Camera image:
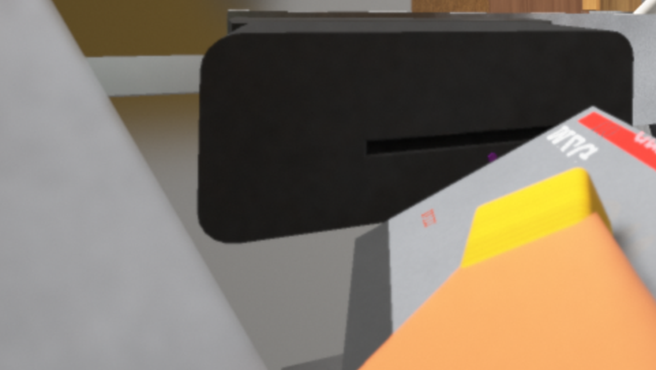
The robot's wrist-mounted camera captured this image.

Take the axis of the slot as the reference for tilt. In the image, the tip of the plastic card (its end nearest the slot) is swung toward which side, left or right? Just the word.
right

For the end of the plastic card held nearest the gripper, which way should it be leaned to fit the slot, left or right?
right

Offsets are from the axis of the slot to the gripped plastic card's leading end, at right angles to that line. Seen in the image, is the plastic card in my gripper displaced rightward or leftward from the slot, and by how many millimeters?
Leftward, 7 mm

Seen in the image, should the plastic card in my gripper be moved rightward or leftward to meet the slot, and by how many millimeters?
Rightward, 7 mm

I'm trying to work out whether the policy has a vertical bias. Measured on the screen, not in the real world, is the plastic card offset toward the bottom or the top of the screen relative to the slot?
Bottom

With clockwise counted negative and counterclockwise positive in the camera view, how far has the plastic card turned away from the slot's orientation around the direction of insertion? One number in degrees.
+26°

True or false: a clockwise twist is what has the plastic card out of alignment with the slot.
False

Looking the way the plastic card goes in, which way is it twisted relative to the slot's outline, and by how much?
Counterclockwise, 26°
